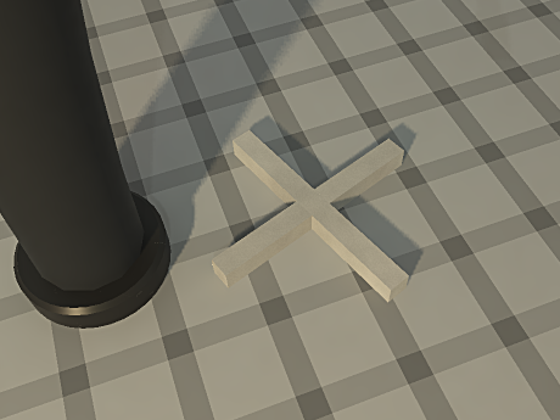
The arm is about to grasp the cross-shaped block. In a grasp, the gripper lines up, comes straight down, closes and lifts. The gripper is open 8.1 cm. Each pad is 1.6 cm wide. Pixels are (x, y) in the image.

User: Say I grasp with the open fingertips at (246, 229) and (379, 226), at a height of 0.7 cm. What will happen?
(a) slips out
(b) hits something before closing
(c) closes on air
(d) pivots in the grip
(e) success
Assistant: e
